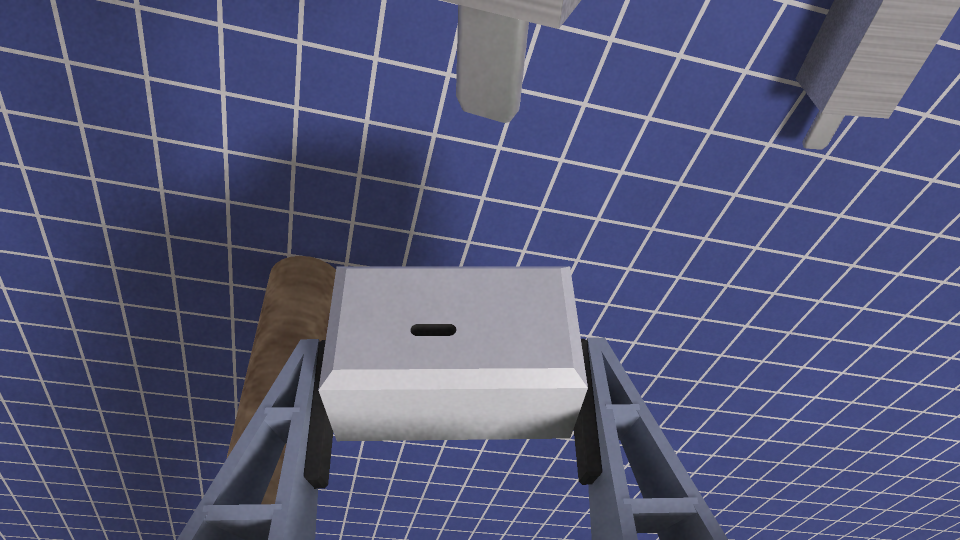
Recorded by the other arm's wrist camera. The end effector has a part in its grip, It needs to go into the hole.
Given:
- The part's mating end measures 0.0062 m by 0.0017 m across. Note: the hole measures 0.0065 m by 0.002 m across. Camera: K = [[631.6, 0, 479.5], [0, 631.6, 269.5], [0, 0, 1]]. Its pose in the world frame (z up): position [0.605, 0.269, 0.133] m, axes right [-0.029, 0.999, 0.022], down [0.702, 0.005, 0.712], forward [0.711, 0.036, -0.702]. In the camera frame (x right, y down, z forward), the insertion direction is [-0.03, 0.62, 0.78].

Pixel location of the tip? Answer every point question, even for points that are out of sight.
[486, 113]
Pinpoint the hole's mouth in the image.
[433, 329]
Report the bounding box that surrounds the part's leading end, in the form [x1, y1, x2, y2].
[461, 104, 511, 122]
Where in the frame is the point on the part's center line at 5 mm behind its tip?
[489, 64]
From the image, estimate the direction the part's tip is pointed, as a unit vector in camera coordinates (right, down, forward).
[-0.05, 0.68, 0.73]
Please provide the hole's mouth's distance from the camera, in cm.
9.0 cm
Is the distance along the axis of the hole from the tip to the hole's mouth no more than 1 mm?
no
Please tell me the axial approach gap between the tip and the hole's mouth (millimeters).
38.4 mm
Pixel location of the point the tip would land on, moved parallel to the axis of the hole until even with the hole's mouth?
[475, 334]
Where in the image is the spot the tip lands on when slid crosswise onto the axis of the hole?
[422, 107]
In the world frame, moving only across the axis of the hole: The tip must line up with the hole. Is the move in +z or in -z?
-z
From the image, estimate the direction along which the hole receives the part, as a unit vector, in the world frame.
[0.99, 0.00, -0.11]
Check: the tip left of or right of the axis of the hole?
right
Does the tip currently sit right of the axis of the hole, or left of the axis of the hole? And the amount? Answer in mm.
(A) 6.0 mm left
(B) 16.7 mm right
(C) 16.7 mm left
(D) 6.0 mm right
D
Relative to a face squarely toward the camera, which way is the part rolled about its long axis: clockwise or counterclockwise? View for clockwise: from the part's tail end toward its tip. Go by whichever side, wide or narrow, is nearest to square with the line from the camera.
clockwise
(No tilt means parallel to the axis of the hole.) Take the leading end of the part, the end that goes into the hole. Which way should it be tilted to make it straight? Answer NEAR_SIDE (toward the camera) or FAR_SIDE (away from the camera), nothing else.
FAR_SIDE
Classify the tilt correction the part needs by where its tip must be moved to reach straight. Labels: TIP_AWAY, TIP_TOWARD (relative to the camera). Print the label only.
TIP_AWAY
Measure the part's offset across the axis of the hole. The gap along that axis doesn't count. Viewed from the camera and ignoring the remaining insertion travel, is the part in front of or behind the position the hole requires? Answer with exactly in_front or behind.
in_front
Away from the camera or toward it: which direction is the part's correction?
Away from the camera.
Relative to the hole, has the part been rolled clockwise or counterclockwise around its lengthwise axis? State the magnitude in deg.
clockwise, 25°
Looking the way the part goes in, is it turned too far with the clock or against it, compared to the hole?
With it
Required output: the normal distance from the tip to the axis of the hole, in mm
6.1 mm
